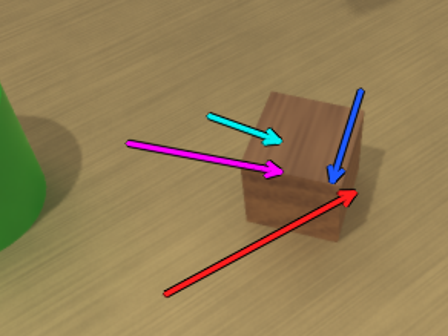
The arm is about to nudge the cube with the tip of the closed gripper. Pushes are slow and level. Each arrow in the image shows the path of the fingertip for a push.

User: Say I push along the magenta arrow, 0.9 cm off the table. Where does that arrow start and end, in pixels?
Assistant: From [128, 143] to [279, 171]

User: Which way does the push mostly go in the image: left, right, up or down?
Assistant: right

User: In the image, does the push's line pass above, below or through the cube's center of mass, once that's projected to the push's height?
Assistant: Through it

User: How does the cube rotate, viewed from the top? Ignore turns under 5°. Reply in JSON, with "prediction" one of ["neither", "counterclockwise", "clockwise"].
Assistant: {"prediction": "neither"}
